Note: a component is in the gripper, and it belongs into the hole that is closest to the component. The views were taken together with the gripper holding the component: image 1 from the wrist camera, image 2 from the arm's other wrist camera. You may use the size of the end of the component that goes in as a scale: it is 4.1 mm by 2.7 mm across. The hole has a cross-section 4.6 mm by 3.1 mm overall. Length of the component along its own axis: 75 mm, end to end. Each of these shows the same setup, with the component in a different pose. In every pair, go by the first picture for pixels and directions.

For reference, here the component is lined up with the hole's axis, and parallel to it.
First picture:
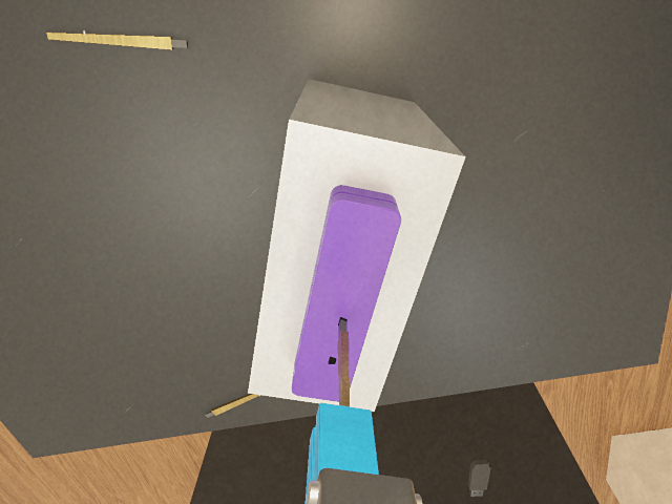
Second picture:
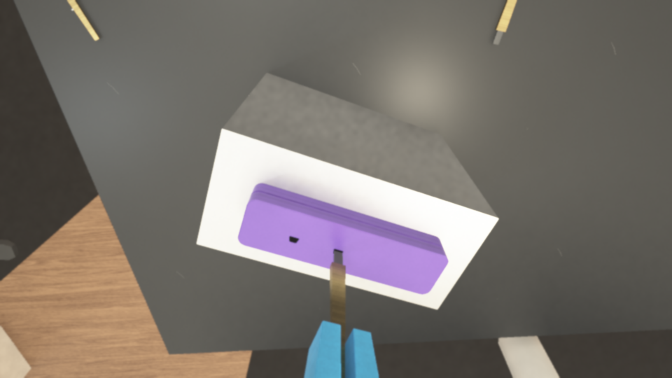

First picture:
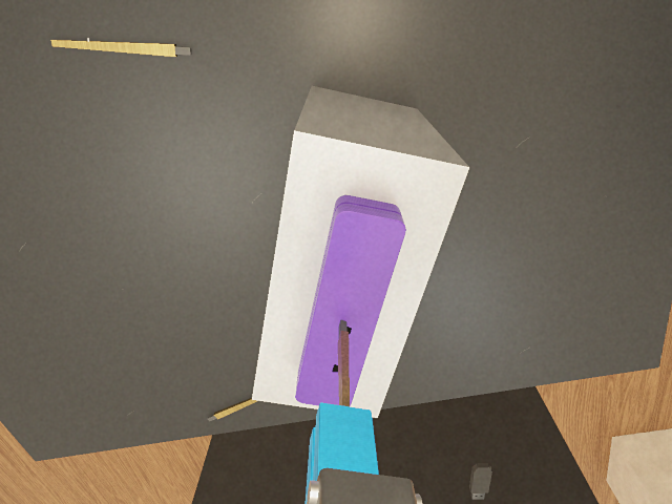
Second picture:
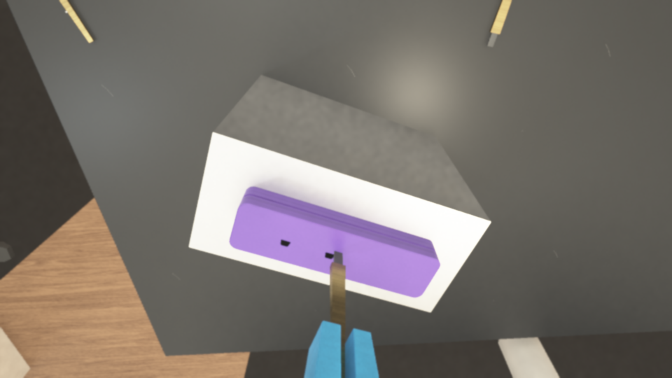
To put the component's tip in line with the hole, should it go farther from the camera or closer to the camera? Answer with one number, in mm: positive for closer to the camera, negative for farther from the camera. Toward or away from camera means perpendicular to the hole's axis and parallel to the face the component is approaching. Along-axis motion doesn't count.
-3.6
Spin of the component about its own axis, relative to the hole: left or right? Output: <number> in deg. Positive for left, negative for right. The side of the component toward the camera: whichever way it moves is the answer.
0
